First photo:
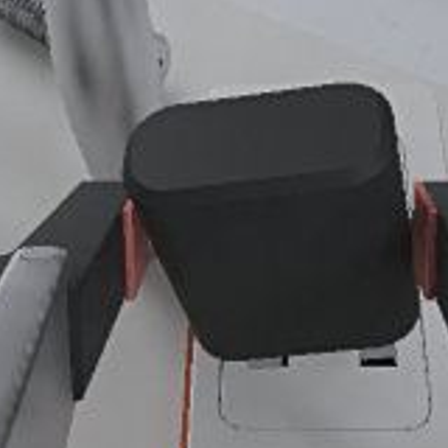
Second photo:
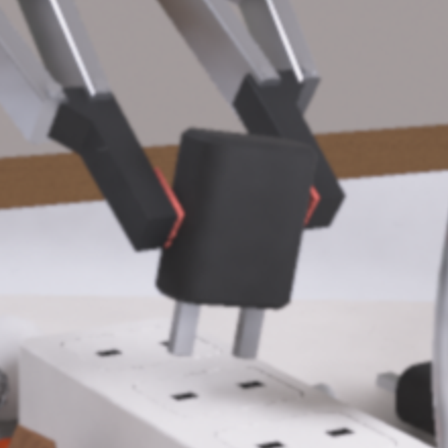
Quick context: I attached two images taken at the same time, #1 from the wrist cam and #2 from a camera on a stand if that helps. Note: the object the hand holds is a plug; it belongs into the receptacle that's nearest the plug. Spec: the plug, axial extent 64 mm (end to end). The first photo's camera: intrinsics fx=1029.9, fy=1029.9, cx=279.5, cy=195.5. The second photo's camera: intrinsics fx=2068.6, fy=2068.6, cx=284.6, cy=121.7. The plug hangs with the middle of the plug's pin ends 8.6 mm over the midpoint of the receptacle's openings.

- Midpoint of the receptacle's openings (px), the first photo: (323, 355)
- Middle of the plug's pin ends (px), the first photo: (321, 355)
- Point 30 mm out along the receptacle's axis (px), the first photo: (328, 269)
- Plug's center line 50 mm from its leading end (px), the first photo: (272, 194)
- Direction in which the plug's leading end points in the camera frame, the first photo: [0.18, 0.62, 0.76]
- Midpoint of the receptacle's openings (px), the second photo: (218, 390)
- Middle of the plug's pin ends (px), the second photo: (211, 356)
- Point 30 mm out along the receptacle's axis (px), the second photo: (220, 289)
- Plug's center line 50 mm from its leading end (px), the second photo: (242, 185)
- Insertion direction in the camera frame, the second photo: [-0.03, 0.98, 0.19]
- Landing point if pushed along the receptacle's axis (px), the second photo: (211, 385)
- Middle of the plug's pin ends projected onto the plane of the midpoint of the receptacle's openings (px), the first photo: (320, 378)
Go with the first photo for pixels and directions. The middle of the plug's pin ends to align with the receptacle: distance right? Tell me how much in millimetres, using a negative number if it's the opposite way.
0
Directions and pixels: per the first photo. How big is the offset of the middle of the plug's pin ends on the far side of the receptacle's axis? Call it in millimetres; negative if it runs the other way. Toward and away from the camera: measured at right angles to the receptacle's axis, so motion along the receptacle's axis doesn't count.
-5
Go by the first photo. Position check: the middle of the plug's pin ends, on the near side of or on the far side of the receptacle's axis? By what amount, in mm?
Near side, 5 mm
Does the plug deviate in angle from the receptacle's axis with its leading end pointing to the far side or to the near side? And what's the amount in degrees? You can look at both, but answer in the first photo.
Far side, 1°
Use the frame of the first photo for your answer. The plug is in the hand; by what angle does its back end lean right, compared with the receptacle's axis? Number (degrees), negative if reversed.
-11
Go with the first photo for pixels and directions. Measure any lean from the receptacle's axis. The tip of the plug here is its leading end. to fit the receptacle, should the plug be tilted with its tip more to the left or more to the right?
left
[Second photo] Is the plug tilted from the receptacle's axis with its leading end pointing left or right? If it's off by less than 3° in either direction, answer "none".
Left
